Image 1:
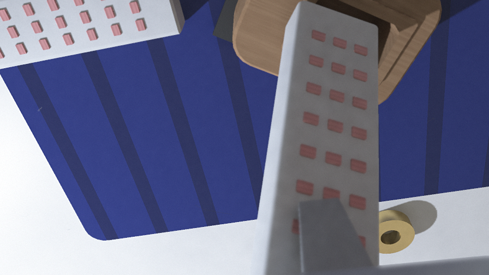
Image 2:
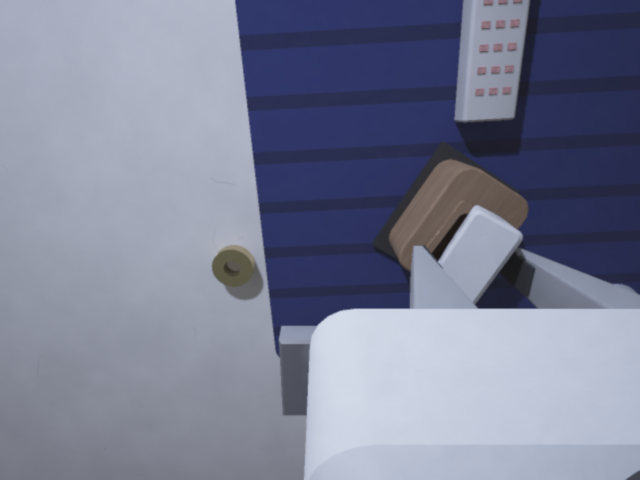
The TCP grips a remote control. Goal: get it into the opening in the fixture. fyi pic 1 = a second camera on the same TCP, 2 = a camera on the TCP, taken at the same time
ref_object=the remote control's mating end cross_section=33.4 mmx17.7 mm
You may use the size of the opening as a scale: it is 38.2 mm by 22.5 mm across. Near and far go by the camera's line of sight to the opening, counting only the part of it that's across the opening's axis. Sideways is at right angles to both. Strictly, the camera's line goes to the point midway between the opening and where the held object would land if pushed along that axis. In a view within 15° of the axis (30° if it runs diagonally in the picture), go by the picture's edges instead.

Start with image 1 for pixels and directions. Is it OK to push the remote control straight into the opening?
Not yet. Tilt the remote control's back end 22° to the right and 17° toward the viewer, pivoting on its tip. Roll it 4° clockwise, as seen from its back end. Move the remote control 0.43 cm to the right and 0.93 cm away from the viewer. Then guide it straight in.

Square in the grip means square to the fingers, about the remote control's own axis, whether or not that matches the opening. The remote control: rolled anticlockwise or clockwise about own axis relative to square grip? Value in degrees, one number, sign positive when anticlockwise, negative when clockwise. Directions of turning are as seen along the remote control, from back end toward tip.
-29
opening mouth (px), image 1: (349, 36)
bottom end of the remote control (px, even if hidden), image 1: (330, 26)
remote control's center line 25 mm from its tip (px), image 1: (327, 74)
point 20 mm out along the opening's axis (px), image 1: (360, 54)
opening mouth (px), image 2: (458, 243)
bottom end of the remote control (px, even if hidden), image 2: (473, 234)
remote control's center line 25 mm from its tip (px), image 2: (473, 238)
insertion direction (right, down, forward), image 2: [0.00, -0.35, 0.94]
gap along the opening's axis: 0.38 cm
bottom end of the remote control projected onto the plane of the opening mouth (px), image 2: (470, 232)
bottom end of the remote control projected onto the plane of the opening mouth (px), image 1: (329, 23)
